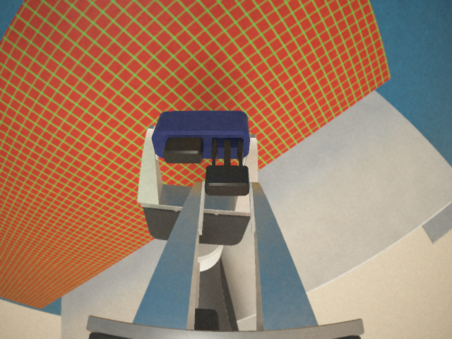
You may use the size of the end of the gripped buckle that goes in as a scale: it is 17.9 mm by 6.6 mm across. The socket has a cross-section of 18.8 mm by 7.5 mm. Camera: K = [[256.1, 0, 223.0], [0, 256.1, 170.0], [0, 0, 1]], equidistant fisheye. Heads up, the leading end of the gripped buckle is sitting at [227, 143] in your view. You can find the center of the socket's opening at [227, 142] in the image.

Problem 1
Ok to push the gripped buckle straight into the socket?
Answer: Yes. It's lined up and straight, so slide it straight in.
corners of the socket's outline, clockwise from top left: [211, 137], [243, 137], [243, 147], [211, 147]
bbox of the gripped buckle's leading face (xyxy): [213, 139, 241, 148]
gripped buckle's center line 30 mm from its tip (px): [227, 181]
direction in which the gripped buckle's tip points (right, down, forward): [0.02, -0.71, 0.70]
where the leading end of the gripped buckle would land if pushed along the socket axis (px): [227, 142]
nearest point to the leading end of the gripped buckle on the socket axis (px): [227, 143]
